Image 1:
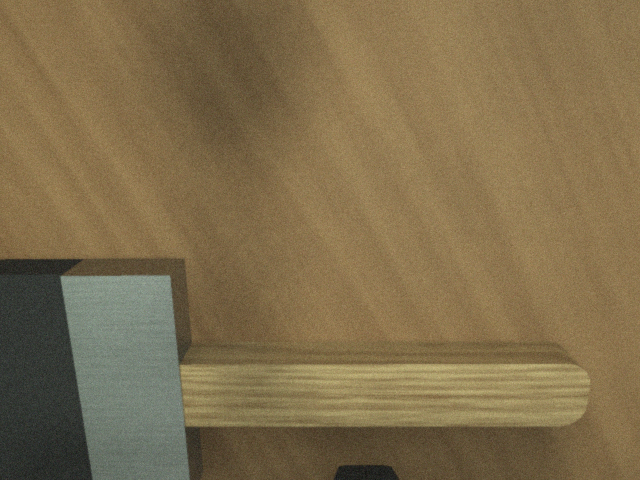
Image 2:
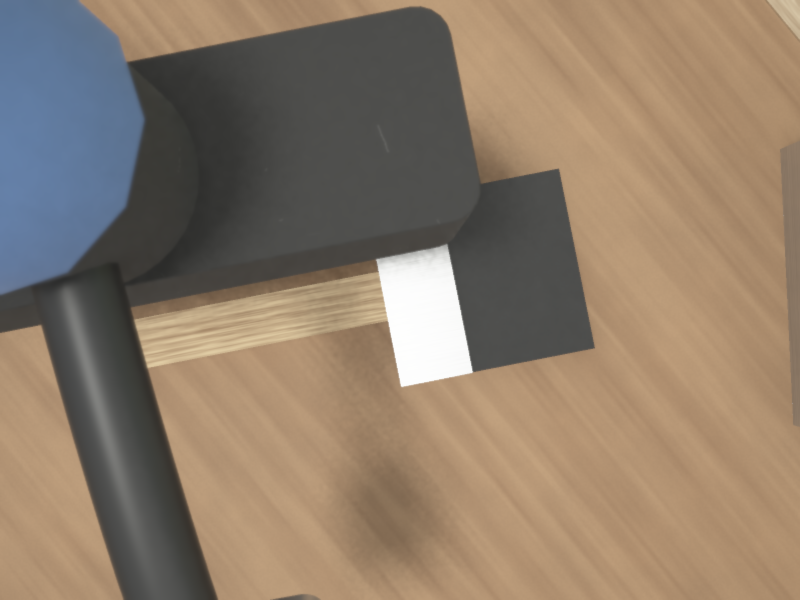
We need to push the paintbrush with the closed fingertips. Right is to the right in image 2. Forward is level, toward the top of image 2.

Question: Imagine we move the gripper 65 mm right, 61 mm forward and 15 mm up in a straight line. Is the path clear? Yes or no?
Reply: Yes
